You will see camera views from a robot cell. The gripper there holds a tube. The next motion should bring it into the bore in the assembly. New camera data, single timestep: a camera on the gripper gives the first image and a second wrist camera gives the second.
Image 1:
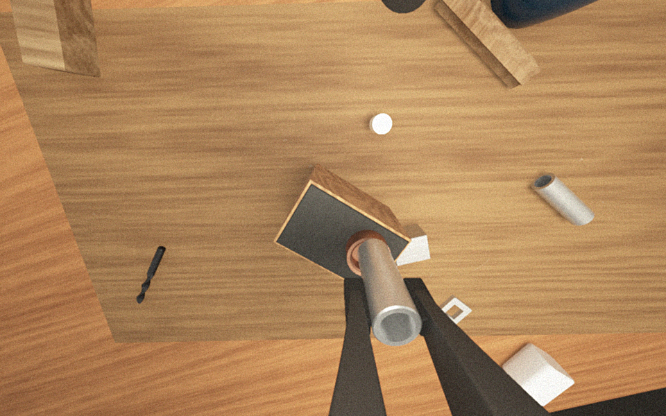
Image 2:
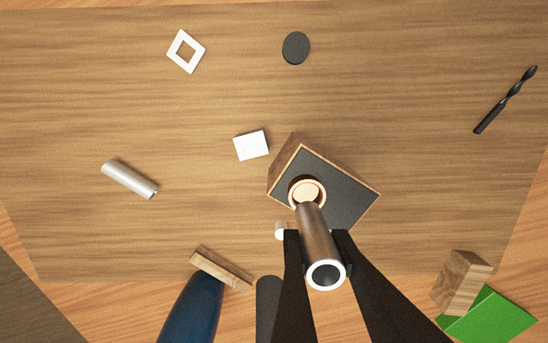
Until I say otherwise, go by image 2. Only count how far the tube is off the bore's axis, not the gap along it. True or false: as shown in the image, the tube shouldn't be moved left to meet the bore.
True

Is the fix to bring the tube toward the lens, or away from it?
Toward the lens, 7.4 mm.
